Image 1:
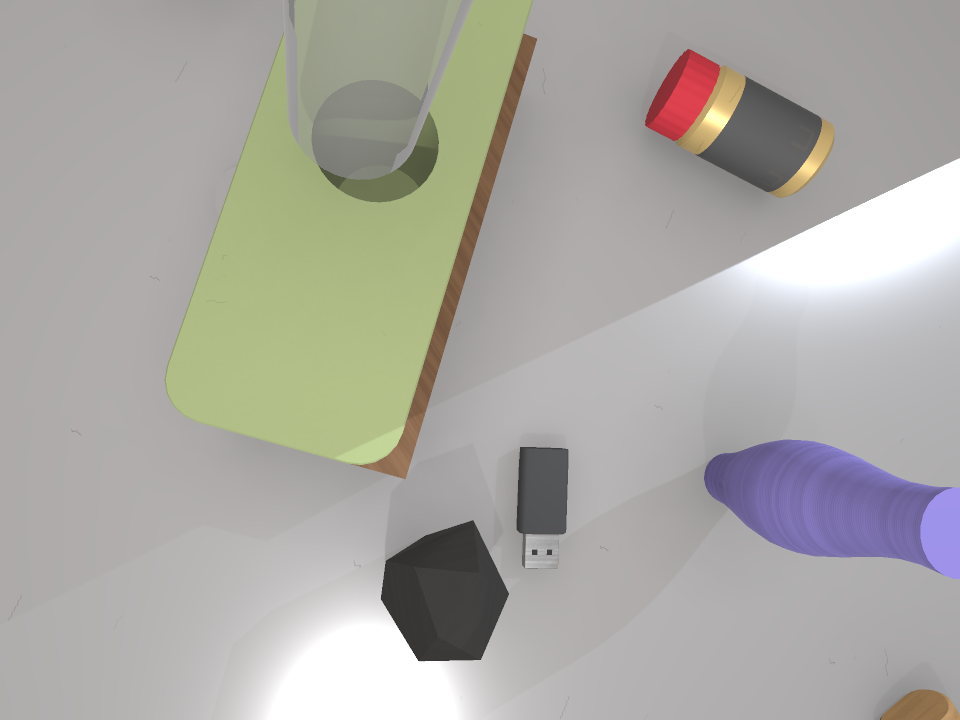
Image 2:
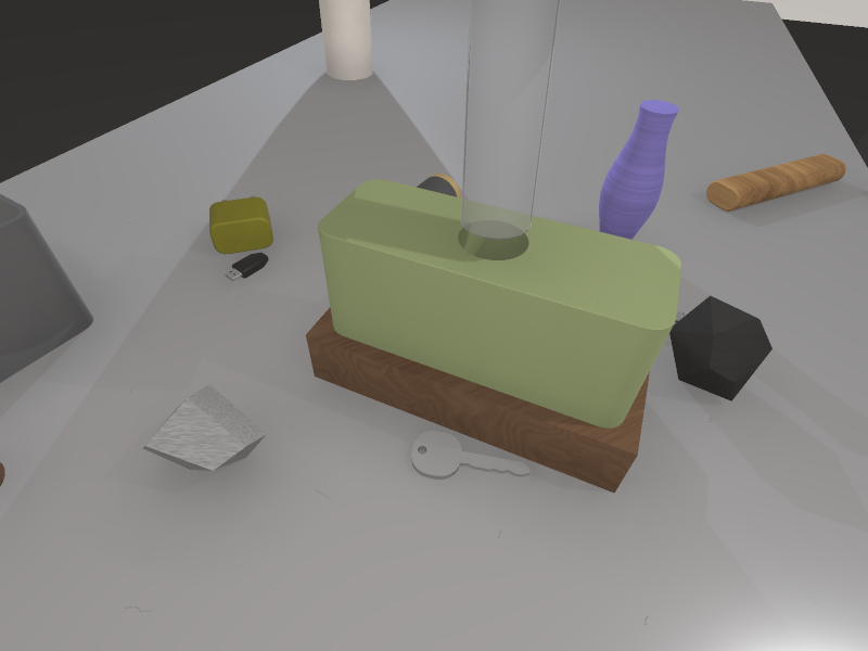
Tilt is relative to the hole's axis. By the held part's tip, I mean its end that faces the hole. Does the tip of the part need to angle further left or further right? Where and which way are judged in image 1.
Further right

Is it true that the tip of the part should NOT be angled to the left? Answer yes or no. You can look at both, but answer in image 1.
yes

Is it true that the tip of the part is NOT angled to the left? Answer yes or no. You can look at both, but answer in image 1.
no

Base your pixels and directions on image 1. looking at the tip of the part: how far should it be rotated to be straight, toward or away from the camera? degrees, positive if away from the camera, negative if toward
+1.7°

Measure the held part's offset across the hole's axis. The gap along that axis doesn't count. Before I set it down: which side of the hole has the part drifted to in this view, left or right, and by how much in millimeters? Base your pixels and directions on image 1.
Left, 3.9 millimeters
